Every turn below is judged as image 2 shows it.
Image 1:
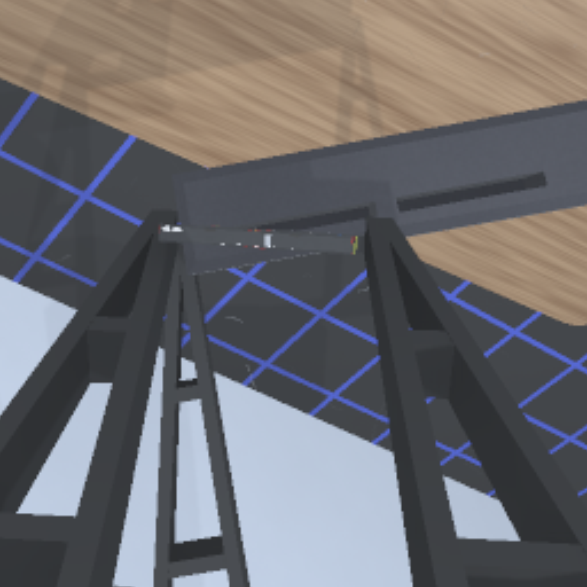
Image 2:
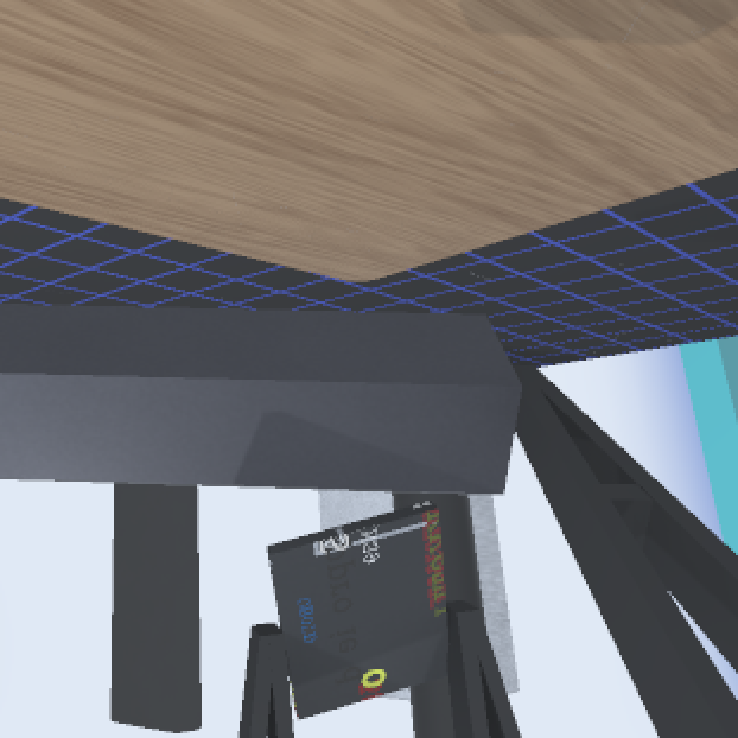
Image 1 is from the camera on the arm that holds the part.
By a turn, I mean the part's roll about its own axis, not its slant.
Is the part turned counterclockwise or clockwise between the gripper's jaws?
counterclockwise

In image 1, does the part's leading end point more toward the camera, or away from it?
away

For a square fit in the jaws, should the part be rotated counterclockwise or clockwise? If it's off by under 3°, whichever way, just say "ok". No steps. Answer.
ok
